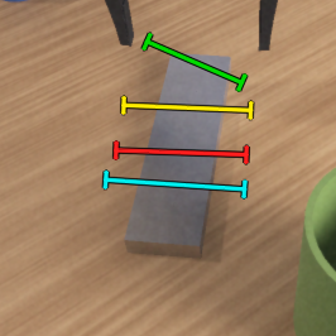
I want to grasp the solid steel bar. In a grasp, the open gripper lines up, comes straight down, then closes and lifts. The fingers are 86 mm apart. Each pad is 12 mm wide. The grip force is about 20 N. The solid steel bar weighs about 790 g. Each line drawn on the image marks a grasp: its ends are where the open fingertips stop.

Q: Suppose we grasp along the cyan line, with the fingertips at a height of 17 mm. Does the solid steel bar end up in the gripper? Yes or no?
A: No
